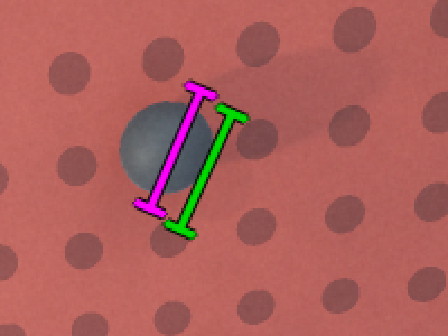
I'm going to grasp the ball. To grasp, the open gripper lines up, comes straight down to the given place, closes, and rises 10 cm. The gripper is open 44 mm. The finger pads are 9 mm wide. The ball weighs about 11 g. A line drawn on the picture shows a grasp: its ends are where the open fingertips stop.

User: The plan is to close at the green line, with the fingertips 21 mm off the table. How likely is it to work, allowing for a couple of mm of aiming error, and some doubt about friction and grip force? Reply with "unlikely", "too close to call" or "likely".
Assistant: unlikely
